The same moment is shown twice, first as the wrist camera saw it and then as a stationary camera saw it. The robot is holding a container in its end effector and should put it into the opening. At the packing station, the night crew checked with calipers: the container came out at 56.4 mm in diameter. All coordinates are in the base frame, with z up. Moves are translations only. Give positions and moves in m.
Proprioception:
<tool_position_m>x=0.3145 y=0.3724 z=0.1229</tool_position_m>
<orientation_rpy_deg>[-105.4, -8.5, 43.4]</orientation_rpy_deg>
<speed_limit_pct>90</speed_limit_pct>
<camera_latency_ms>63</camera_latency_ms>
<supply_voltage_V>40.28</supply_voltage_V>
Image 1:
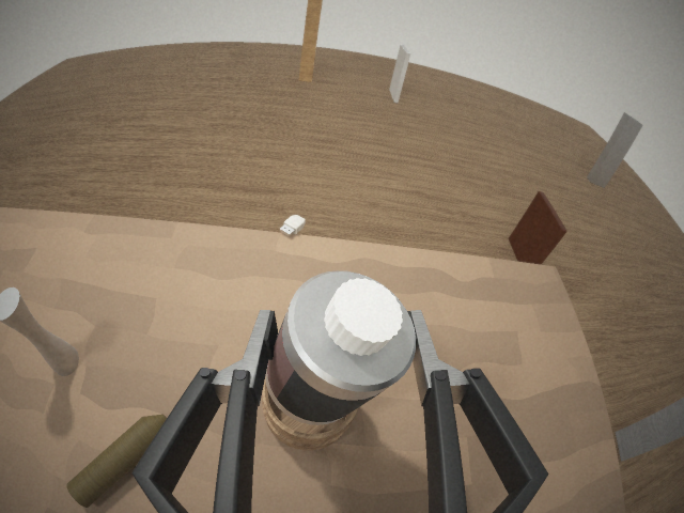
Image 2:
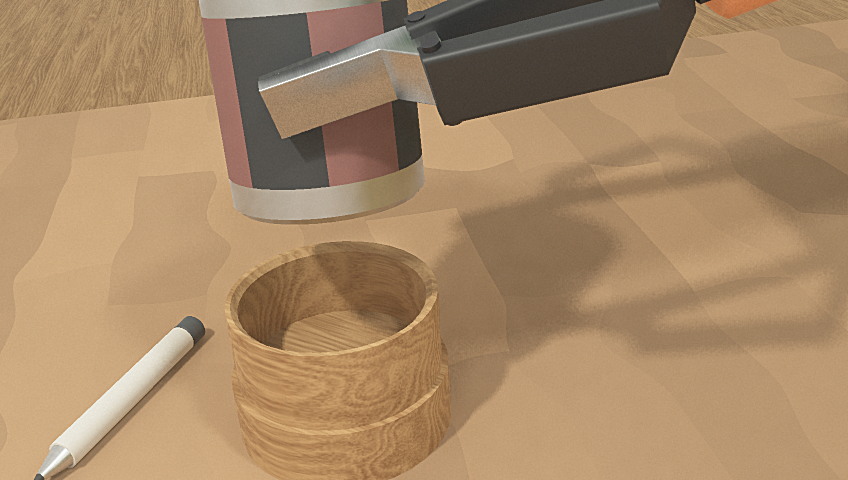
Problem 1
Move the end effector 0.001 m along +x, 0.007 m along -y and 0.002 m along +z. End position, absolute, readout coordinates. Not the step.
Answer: x=0.3155 y=0.3654 z=0.1249
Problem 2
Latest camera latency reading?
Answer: 63 ms
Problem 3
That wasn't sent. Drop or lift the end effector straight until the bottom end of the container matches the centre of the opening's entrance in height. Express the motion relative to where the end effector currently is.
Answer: x=0.0000 y=0.0000 z=-0.0340
